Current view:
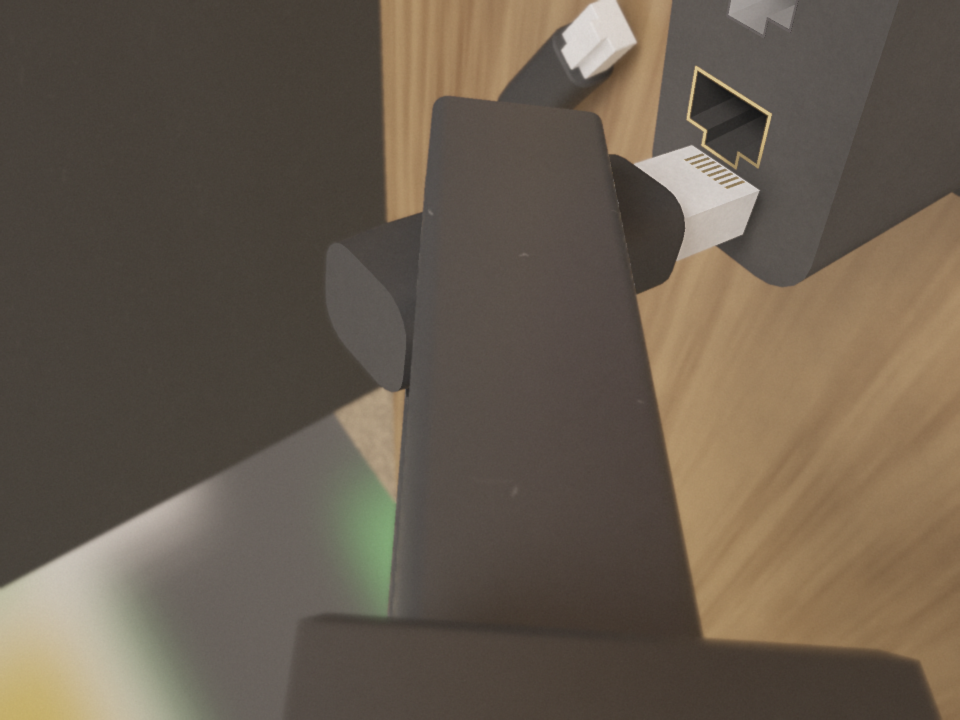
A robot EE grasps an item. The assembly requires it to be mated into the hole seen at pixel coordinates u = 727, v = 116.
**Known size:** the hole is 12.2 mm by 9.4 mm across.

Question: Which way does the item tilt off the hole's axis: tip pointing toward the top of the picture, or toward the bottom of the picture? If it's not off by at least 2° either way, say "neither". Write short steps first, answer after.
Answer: Tip at (718, 188)
50 mm back along its center line: (391, 308)
If it were straight, that would be at (384, 362)
The difference has a component of 46.5 px toward the top of the picture
At about 9.47 px/mm, that's 46.5 / 9.47 = 4.9 mm
Its rear end leans asin(4.9 / 50) = 6° that way, so its tip points toward the bottom of the picture
Answer: down
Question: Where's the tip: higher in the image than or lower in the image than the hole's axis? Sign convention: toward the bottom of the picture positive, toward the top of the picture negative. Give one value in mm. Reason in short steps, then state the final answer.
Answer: Tip at (718, 188), hole at (727, 116)
Gap along the axis ≈ 2.9 mm
Pushed straight in, it lands at (734, 180)
Its miss has a component of 60.3 px toward the bottom of the picture
Scale that way ≈ 7.86 px/mm
Offset = 60.3 / 7.86 = 7.7 mm
Answer: 7.7
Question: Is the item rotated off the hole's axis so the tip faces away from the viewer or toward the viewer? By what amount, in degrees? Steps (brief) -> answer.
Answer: If it were straight, the item would be seen about 52° from end-on
It's seen about 43° from end-on
Its rear end leans 52 - 43 = 9° toward the viewer, so its tip points away from the viewer
Answer: away, 9°
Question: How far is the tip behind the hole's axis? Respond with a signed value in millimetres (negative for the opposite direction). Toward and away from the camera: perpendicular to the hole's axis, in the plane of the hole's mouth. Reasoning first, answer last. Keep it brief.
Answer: Tip at (718, 188), hole at (727, 116)
Gap along the axis ≈ 2.9 mm
Pushed straight in, it lands at (734, 180)
Its miss has a component of 19.8 px away from the viewer
Scale that way ≈ 5.26 px/mm
Offset = 19.8 / 5.26 = 3.8 mm
Answer: 3.8
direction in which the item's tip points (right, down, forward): [0.79, -0.33, 0.51]
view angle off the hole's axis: 50°
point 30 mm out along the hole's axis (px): (535, 209)
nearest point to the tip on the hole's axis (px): (709, 125)
